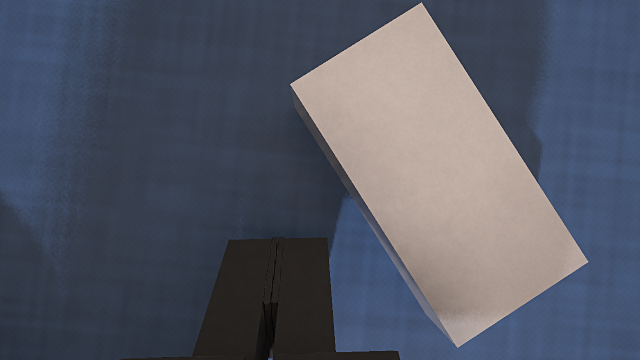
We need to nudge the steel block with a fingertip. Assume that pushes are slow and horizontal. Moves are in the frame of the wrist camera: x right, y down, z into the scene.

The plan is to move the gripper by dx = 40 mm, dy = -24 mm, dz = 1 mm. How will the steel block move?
It slides along with almost no turn.

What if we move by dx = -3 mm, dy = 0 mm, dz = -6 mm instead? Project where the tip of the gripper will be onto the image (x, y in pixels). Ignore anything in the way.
(266, 266)

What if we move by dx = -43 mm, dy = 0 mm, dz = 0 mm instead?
(134, 262)
